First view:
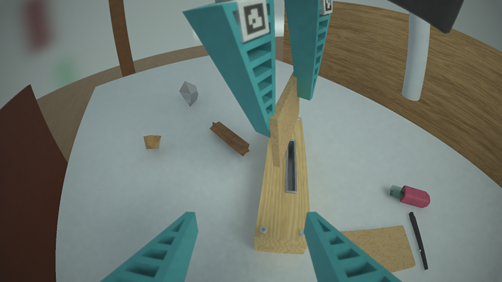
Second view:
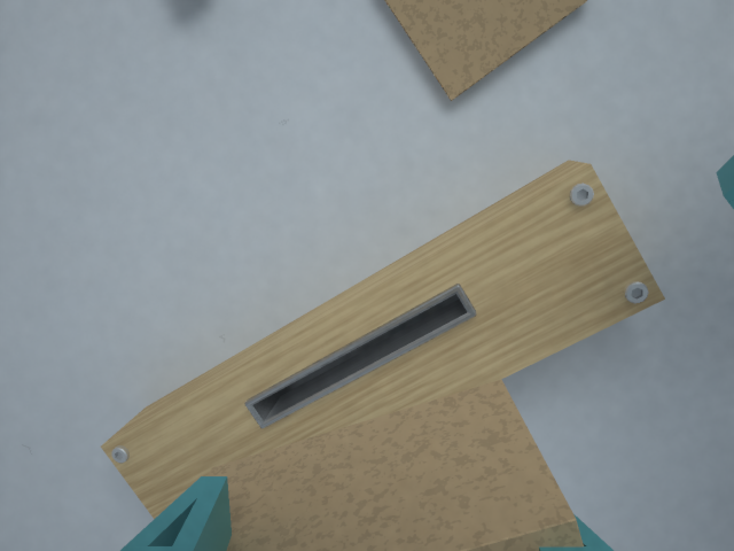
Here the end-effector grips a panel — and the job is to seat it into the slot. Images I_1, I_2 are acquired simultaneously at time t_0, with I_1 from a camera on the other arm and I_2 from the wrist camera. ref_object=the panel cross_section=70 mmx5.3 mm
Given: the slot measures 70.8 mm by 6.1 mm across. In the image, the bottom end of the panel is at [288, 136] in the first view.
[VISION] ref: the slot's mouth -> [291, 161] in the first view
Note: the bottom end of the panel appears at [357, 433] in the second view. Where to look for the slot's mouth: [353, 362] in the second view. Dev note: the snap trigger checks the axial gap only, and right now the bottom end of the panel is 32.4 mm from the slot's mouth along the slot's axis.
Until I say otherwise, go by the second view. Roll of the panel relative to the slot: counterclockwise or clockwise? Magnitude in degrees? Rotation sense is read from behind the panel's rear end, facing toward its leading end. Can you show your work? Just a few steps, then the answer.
Across its leading end, its midline runs from [216, 476] to [504, 389]
Matched to the slot, that would run from [233, 503] to [490, 358]
So it's rolled about 14° clockwise
So: 14 degrees clockwise
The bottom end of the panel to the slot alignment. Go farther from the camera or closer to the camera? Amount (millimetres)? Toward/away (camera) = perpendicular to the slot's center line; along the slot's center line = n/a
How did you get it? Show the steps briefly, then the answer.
The second view: leading end at [357, 433], slot at [353, 362]
The first view: leading end at [288, 136], slot at [291, 161]
Let g be the gap along the axis, d the offset away from the second view's camera, and s the offset to the right in the second view
s ≈ 7.4 mm
In the second view it looks 14.4 mm out along the axis: 0.43 g + 0.9 d - 0.05 s = 14.4
In the first view it looks 21.2 mm out along the axis: 0.74 g + 0.48 d - 0.46 s = 21.2
Solving: g = 32.8 mm, d = 0.8 mm
So: 0.8 mm closer
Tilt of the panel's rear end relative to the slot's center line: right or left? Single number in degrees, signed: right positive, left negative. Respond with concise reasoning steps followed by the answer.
Leading end at [357, 433]
30 mm back along its center line: [354, 527]
If it were straight, that would be at [327, 522]
The difference has a component of 26.0 px right
At about 5.71 px/mm, that's 26.0 / 5.71 = 4.6 mm
Its rear end leans asin(4.6 / 30) = 9° that way, so its leading end points left
So: 9
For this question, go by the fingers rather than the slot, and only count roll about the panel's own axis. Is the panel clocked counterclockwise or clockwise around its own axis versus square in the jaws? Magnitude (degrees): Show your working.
Across its leading end, its midline runs from [216, 476] to [504, 389]
Square in the fingers, that would run from [204, 433] to [509, 433]
So it's rolled about 19° counterclockwise
So: 19 degrees counterclockwise
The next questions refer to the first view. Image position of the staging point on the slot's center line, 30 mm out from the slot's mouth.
[295, 136]
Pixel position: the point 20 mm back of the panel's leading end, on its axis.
[287, 117]
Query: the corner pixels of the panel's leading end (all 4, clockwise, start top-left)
[293, 112], [299, 113], [279, 167], [273, 166]
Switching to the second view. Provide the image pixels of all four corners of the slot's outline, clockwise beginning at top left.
[251, 406], [456, 294], [467, 313], [262, 422]
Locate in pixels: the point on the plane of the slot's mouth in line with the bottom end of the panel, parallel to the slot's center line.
[376, 374]
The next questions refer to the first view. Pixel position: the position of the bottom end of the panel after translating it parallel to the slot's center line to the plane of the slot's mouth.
[284, 164]
